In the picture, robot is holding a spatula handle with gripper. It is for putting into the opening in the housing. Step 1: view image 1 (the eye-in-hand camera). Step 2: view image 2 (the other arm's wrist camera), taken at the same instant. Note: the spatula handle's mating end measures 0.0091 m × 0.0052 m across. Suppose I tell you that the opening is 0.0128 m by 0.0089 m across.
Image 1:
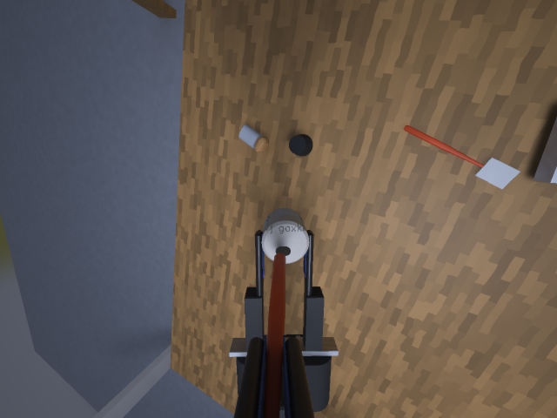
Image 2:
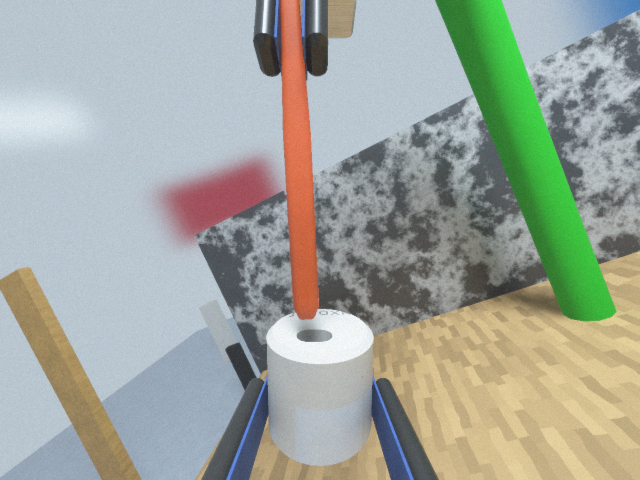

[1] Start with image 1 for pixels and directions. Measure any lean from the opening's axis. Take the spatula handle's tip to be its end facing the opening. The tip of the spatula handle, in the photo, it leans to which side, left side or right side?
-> right

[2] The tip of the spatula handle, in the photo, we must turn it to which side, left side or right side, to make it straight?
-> left

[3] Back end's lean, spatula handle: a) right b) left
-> b

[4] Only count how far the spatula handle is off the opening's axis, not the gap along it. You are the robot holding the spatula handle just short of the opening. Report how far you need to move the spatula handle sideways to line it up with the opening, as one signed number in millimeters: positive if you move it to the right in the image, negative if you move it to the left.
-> +3 mm

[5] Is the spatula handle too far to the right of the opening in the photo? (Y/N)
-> N

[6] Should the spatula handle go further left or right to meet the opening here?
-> right
